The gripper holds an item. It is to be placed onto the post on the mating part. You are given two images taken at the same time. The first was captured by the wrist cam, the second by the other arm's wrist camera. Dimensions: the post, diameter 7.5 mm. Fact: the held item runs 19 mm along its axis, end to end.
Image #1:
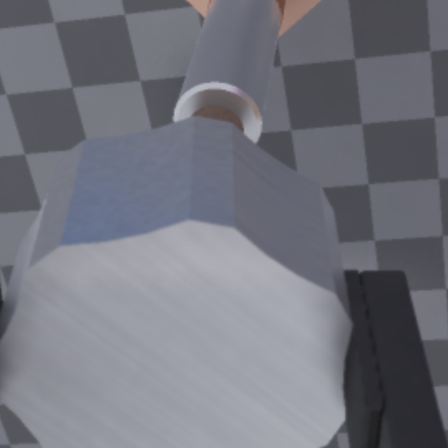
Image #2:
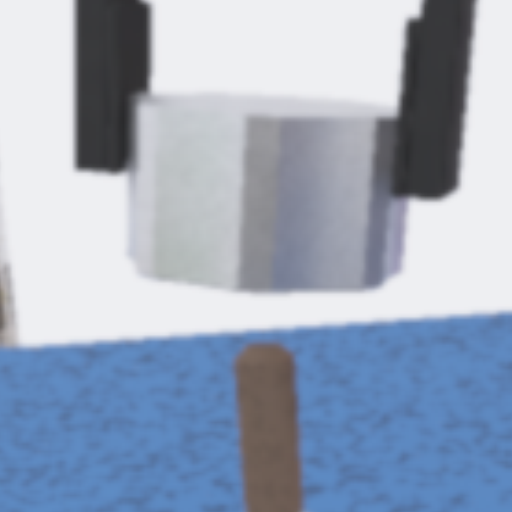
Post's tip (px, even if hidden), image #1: [192, 221]
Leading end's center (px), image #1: [180, 255]
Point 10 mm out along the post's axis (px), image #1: [178, 274]
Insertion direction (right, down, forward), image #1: [0.12, -0.56, 0.82]
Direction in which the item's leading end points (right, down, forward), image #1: [0.00, -0.54, 0.84]
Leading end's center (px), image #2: [262, 269]
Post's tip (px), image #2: [263, 344]
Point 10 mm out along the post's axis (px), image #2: [257, 261]
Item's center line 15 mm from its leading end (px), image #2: [269, 139]
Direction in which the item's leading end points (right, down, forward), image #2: [-0.04, 0.91, 0.40]
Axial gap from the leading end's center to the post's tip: 9 mm
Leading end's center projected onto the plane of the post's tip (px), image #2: [267, 341]
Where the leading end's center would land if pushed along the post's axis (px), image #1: [192, 210]
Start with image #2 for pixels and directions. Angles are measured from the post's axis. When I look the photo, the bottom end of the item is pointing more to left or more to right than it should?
left
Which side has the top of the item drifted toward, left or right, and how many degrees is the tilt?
Right, 7°
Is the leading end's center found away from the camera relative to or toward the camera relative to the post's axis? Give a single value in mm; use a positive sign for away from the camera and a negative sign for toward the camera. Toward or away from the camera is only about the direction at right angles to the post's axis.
2
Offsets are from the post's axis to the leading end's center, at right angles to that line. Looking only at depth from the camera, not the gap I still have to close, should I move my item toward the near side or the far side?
Toward the near side.
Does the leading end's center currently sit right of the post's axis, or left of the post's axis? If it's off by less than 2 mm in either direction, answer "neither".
neither
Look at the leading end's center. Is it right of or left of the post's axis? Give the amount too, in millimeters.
Right, 1 mm
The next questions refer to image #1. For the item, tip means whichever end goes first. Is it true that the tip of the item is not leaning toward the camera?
Yes
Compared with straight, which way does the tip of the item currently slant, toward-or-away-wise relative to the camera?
Away from the camera
